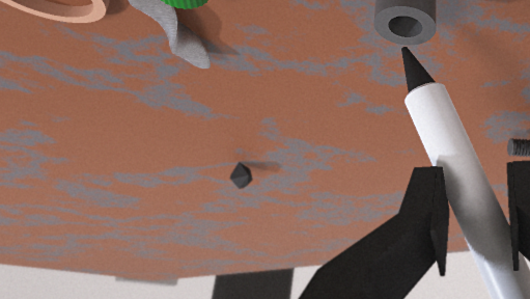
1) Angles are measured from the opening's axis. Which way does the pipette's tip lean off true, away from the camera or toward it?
Toward
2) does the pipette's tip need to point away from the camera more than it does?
yes
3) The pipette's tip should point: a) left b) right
b
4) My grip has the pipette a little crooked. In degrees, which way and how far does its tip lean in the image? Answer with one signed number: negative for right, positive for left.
23.2°
